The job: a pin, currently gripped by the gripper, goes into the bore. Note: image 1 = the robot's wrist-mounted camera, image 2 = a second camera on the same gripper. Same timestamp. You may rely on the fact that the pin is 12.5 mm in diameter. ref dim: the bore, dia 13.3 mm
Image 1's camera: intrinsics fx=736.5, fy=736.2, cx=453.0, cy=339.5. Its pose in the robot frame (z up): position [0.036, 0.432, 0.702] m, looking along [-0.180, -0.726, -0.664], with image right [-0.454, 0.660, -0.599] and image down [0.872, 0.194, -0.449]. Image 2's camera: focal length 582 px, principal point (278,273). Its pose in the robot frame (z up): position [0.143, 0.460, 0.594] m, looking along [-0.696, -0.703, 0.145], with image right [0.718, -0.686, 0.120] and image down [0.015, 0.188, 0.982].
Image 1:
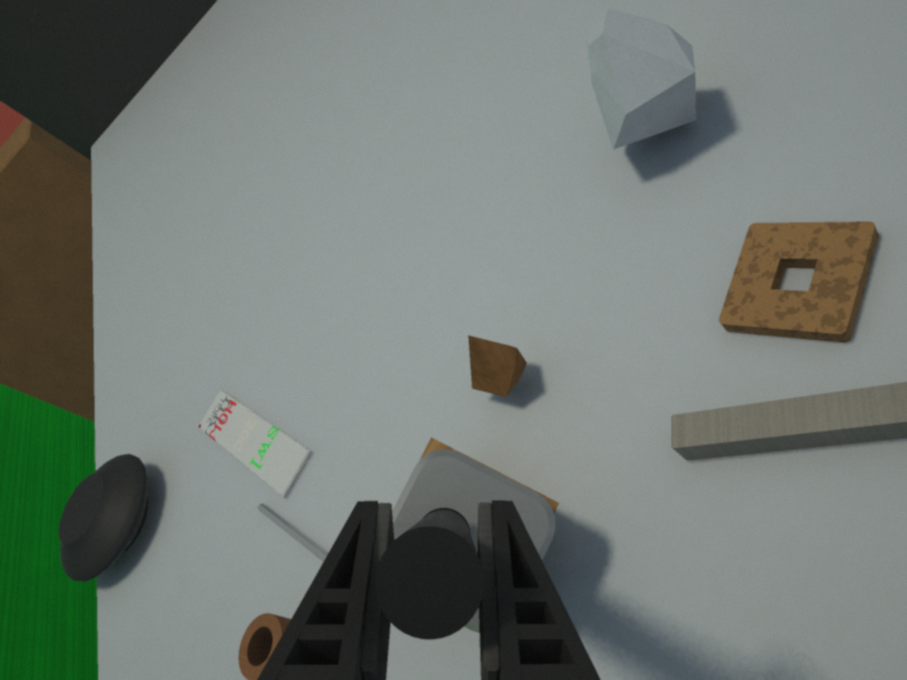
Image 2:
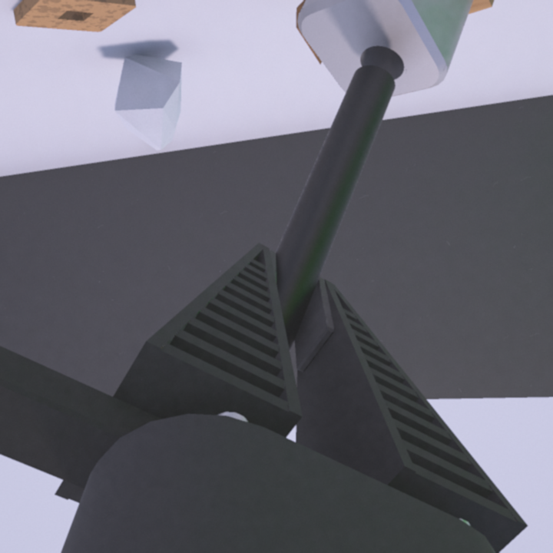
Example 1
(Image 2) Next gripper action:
It's lined up and straight, so guide it straight in.
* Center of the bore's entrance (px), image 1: (443,535)
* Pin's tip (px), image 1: (443,536)
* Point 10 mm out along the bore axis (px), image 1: (443,537)
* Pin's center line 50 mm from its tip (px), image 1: (438,553)
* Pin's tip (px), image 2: (374,82)
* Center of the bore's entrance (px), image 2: (381,64)
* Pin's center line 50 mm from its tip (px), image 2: (313,225)
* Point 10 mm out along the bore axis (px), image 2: (371,89)
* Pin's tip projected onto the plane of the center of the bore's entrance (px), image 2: (381,63)
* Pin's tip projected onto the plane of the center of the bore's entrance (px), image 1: (444,535)
